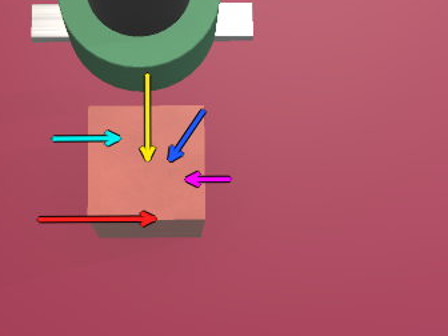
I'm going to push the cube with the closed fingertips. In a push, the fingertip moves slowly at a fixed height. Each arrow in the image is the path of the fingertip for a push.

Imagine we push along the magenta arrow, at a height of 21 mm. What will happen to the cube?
It slides along with almost no turn.
